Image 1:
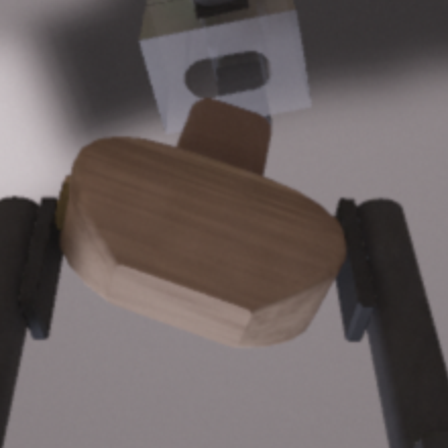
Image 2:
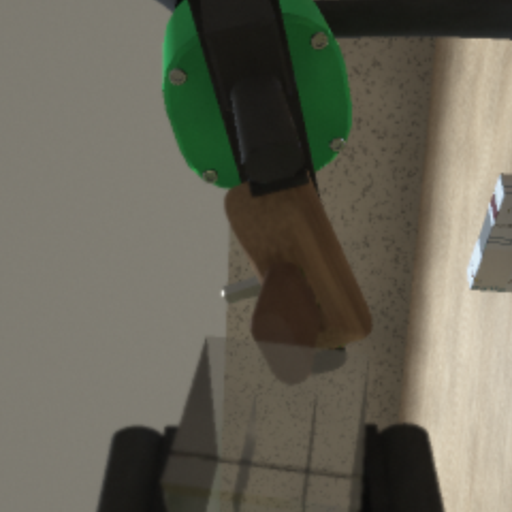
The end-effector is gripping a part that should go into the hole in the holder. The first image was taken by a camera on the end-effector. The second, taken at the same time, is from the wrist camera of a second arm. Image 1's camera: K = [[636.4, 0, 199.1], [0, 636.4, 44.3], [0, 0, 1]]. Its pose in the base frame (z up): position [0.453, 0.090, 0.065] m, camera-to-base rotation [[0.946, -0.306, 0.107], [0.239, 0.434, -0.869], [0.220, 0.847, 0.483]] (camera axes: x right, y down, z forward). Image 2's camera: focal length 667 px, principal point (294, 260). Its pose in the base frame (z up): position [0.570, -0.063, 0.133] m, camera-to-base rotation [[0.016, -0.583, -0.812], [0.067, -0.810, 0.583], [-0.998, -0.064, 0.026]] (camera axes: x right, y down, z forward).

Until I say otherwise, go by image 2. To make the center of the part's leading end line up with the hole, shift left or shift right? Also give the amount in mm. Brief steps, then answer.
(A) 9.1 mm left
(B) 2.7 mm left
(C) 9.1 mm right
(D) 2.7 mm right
Tip at (280, 350), hole at (285, 413)
Gap along the axis ≈ 13.1 mm
Pushed straight in, it lands at (268, 412)
Its miss has a component of 16.9 px left
Scale that way ≈ 6.35 px/mm
Offset = 16.9 / 6.35 = 2.7 mm
So: D
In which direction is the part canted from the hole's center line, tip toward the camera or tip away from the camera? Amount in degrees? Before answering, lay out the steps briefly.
Tip at (280, 350)
30 mm back along its center line: (300, 266)
If it were straight, that would be at (301, 240)
The difference has a component of 23.3 px away from the camera
At about 3.61 px/mm, that's 23.3 / 3.61 = 6.5 mm
Its rear end leans asin(6.5 / 30) = 13° that way, so its tip points toward the camera
So: Toward, 13 degrees
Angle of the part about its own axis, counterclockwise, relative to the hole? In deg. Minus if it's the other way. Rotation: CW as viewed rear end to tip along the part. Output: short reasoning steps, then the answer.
Across its tip, its midline runs from (263, 355) to (298, 344)
Matched to the hole, that would run from (261, 347) to (300, 352)
So it's rolled about 27° clockwise
So: -27
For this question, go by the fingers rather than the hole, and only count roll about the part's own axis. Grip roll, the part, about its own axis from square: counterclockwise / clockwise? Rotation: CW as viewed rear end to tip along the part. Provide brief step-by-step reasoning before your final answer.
Across its tip, its midline runs from (263, 355) to (298, 344)
Square in the fingers, that would run from (261, 351) to (299, 348)
So it's rolled about 14° clockwise
So: Clockwise
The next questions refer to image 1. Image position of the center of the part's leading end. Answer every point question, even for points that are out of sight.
(231, 119)
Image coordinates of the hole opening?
(227, 75)
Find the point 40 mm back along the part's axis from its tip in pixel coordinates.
(184, 282)
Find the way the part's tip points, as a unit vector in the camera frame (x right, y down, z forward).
[0.21, -0.46, 0.86]
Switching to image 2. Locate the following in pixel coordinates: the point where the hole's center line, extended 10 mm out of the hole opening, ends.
(293, 364)
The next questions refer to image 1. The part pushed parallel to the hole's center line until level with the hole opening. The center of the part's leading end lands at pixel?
(228, 86)
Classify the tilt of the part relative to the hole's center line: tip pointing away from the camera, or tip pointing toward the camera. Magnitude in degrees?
Toward, 1 degree
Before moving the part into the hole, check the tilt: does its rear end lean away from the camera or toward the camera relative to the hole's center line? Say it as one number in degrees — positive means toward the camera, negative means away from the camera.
-1
